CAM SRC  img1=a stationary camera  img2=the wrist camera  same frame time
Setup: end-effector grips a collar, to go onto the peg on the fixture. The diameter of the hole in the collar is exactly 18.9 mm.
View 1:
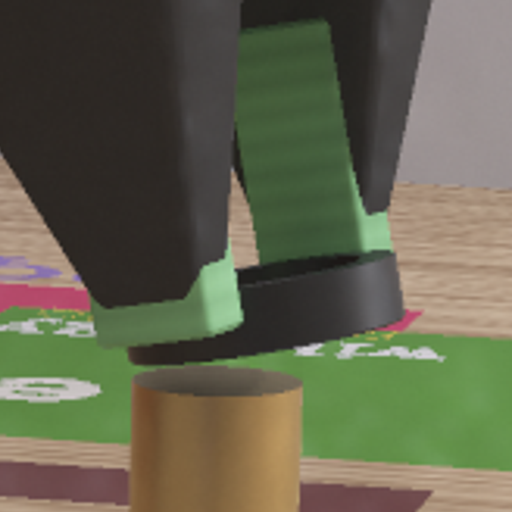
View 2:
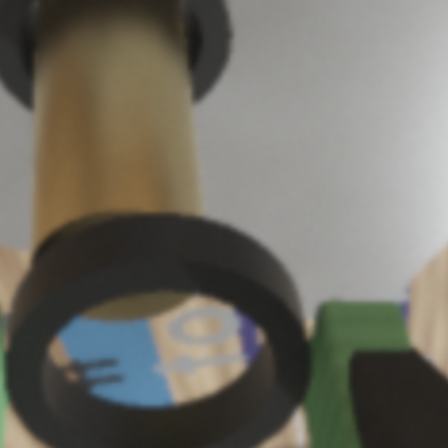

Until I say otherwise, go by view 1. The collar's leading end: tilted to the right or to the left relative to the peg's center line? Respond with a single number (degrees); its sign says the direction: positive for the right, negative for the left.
11.2
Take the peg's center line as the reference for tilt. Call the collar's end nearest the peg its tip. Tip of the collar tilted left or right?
Right
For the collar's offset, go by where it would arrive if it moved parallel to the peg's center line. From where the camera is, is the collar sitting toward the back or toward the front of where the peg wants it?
back
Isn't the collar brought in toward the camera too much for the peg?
No
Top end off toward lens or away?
away
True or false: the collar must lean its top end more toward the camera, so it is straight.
True
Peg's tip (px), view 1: x=217, y=380
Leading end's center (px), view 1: x=268, y=339
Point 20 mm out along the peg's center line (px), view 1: x=223, y=159
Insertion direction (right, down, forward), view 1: [-0.05, 0.98, 0.17]
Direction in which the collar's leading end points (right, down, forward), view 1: [0.15, 0.98, 0.11]
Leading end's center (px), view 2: x=155, y=329
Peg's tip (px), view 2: x=119, y=270
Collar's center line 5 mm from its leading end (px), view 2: x=158, y=372
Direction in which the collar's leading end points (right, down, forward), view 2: [0.00, -0.74, 0.67]
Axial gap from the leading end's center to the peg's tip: 4 mm
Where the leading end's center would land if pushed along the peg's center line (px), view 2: x=153, y=294
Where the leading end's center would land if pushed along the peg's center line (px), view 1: x=267, y=379
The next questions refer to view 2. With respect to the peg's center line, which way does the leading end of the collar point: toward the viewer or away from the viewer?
Away
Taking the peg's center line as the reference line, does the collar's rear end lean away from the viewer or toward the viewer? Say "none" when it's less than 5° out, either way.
Toward
